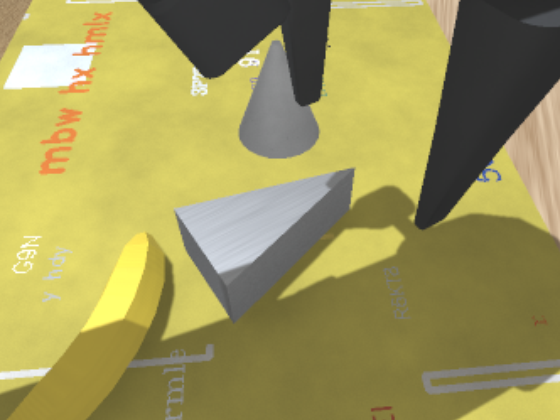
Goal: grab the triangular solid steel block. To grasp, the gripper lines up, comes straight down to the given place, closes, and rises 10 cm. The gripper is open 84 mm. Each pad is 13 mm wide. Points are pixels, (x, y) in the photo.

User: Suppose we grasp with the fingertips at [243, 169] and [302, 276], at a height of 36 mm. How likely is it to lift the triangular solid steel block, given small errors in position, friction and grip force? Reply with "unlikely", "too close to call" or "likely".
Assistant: too close to call
